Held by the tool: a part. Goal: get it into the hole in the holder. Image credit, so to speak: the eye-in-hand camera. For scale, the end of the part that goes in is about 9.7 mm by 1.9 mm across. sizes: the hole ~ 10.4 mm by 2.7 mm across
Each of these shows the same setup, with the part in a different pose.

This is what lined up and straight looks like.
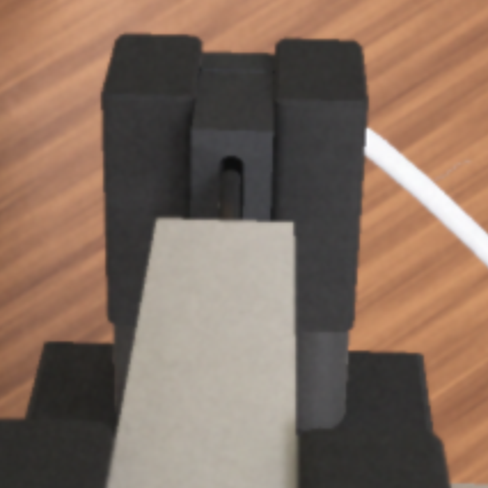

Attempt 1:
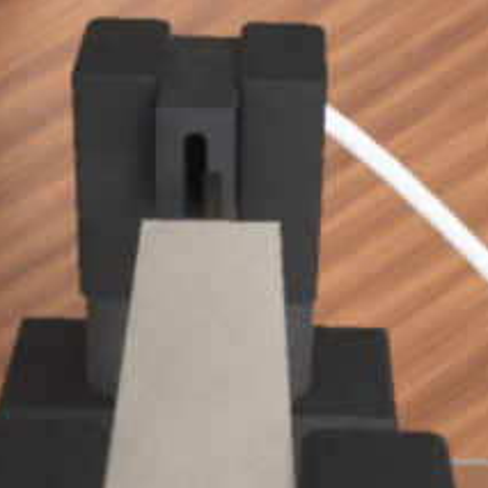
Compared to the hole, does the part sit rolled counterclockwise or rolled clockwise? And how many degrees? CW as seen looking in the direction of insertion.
0°

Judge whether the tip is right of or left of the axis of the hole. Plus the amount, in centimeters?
Right, 0.24 cm

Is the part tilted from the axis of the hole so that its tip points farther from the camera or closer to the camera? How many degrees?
0°

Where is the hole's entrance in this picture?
[194, 176]

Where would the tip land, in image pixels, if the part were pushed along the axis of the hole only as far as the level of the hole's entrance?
[216, 174]

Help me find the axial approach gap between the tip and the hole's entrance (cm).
0.91 cm

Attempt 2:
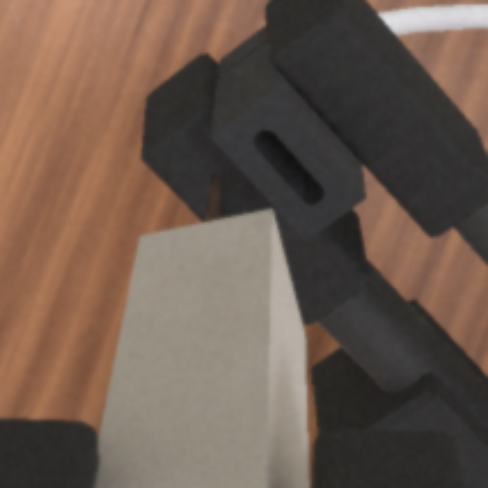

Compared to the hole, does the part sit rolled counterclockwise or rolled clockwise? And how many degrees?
Clockwise, 26°

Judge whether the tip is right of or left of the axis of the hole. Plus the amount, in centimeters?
Left, 0.61 cm

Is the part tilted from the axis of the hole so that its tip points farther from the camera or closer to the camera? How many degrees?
0°

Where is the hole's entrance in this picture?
[289, 167]

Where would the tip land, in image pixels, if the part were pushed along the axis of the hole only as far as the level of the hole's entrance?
[231, 185]

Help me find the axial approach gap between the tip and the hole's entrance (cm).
0.60 cm
